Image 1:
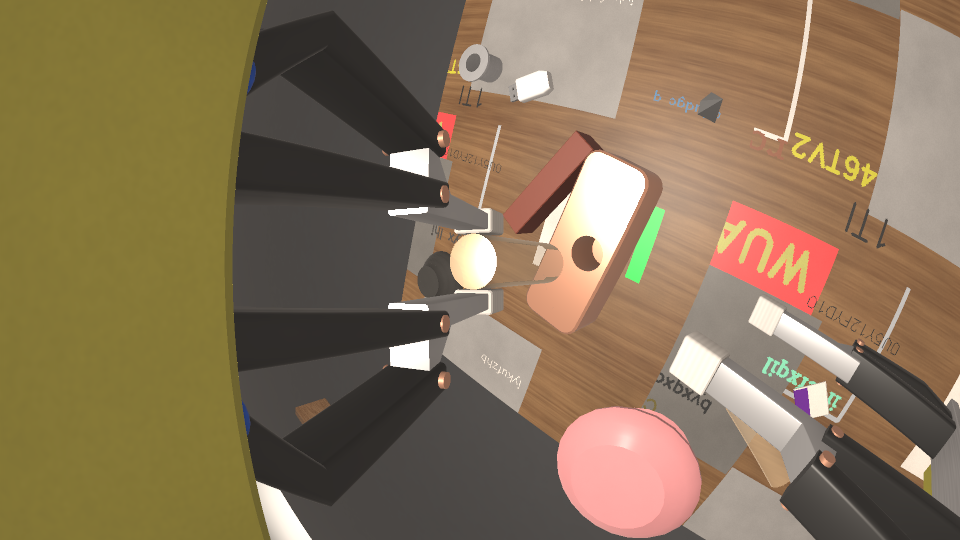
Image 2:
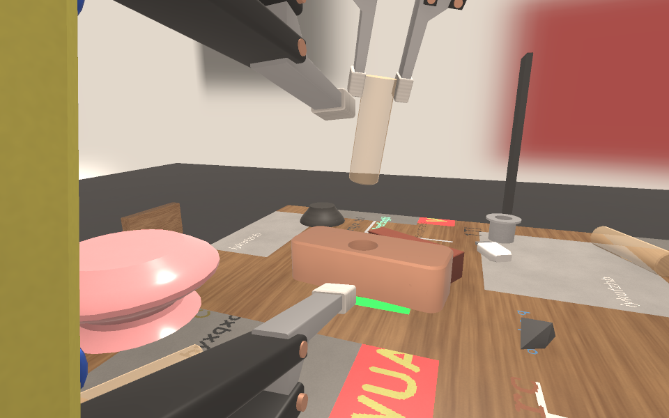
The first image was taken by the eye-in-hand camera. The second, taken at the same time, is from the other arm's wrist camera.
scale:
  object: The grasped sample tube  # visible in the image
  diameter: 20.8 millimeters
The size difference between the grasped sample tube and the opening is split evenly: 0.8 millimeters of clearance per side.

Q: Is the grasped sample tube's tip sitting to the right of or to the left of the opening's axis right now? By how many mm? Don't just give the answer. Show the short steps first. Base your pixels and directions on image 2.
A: Tip at [363, 180], opening at [362, 245]
Gap along the axis ≈ 49.3 mm
Pushed straight in, it lands at [362, 245]
Its miss has a component of 0.9 px to the left
Scale that way ≈ 1.35 px/mm
Offset = 0.9 / 1.35 = 0.7 mm
Answer: left, 0.7 mm
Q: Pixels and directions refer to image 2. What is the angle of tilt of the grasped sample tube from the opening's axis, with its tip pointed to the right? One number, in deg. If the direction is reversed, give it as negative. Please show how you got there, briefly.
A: Tip at [363, 180]
50 mm back along its center line: [375, 108]
If it were straight, that would be at [364, 106]
The difference has a component of 10.5 px to the right
At about 1.52 px/mm, that's 10.5 / 1.52 = 6.9 mm
Its tail end leans asin(6.9 / 50) = 8° that way, so its tip points to the left
Answer: -8
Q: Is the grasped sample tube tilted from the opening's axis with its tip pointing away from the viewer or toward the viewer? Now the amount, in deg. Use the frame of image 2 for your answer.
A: away, 9°
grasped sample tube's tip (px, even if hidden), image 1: [545, 263]
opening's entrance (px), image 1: [586, 253]
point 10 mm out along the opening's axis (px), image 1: [579, 255]
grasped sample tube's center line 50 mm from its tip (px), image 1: [497, 262]
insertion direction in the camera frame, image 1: [0.67, -0.12, 0.73]
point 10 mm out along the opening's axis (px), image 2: [363, 232]
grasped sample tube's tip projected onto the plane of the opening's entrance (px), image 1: [587, 254]
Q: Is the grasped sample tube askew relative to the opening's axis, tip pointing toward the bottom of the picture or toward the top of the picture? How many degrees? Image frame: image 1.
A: down, 5°
